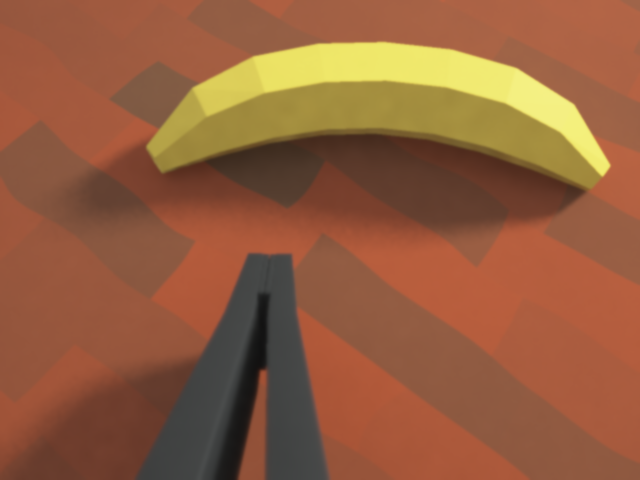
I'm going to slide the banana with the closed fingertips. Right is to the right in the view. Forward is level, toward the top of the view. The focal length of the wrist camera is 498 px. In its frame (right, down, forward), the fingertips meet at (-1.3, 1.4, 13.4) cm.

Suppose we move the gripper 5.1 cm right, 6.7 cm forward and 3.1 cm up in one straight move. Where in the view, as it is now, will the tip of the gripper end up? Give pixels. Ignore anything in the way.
(464, 21)

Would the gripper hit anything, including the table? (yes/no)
no
